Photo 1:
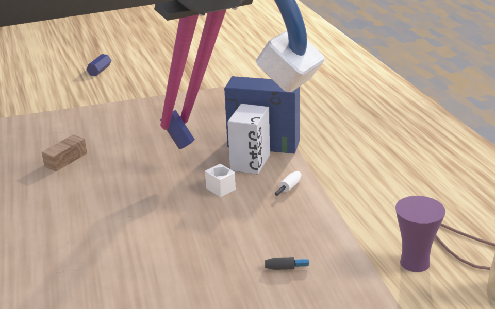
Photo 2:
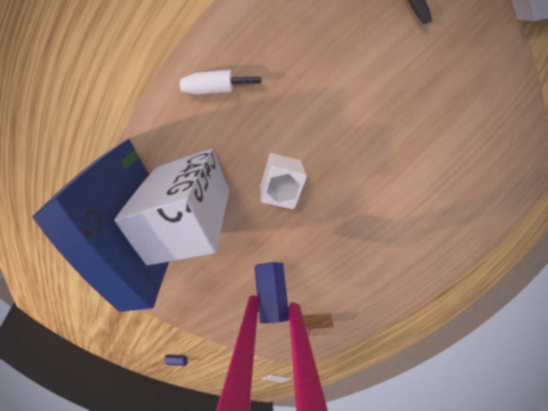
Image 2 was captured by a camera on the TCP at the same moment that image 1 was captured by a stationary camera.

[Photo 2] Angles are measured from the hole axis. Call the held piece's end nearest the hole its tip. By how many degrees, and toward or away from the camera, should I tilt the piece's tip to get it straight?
33.0 degrees, away from the camera.
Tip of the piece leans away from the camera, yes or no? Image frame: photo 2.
No
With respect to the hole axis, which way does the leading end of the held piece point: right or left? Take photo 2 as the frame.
left
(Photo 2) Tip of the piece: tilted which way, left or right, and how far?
1.9° to the left
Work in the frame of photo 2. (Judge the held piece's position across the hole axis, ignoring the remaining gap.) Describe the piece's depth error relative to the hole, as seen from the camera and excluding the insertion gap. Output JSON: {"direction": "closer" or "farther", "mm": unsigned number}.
{"direction": "farther", "mm": 39.9}
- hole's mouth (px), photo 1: (219, 171)
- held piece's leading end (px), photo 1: (187, 144)
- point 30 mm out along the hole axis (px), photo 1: (218, 141)
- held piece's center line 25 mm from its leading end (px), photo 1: (171, 121)
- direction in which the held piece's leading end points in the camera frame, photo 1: [0.52, 0.83, 0.21]
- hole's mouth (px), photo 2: (283, 189)
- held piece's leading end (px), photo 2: (268, 264)
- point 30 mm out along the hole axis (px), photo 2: (289, 227)
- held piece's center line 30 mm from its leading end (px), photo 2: (274, 319)
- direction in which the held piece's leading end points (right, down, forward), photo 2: [-0.10, -0.91, 0.40]
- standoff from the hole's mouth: 11.5 mm
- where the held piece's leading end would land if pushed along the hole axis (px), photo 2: (267, 250)
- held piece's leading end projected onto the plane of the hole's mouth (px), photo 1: (187, 155)
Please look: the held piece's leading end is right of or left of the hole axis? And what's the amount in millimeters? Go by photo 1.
left, 27.1 mm
